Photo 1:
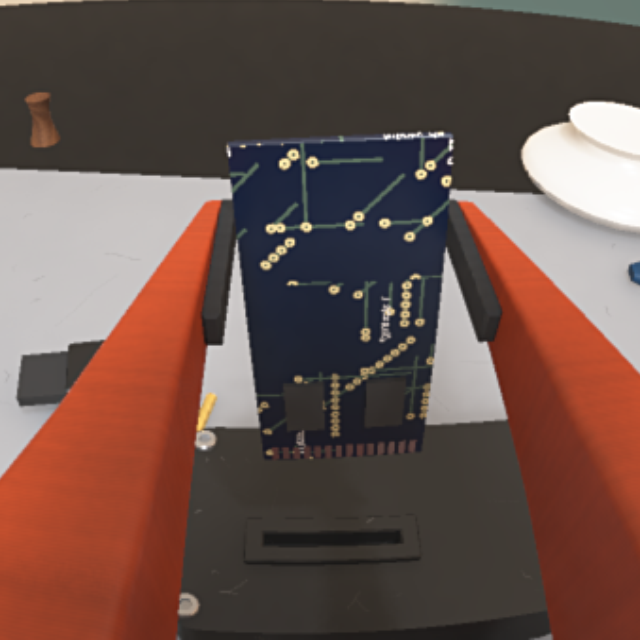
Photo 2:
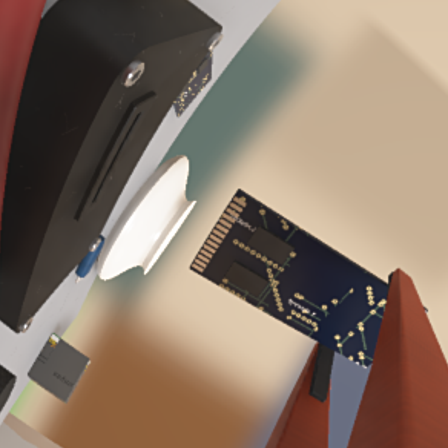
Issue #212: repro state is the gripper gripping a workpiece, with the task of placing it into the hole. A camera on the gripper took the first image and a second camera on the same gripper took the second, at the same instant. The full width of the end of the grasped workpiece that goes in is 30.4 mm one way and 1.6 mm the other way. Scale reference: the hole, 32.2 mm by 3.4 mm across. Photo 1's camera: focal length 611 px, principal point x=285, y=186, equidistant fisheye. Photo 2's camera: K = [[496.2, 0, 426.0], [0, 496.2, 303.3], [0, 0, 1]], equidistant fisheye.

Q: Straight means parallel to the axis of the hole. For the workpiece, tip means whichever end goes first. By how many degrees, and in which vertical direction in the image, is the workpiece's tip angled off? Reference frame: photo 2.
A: 4.9° down
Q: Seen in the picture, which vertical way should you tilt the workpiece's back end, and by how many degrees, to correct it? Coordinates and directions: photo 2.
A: Down, 4.9°
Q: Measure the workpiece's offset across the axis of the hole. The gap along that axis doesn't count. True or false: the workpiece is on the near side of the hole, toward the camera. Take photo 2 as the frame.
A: False
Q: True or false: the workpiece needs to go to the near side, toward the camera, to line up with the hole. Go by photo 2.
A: True
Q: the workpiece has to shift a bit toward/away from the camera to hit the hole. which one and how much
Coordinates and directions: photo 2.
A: toward, 1.4 mm
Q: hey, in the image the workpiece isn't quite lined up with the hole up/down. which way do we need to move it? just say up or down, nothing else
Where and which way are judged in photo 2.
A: down
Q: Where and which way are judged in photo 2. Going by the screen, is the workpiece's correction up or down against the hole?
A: The correction is down on the screen.
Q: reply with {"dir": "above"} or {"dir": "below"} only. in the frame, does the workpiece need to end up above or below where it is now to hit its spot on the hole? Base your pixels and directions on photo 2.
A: {"dir": "below"}
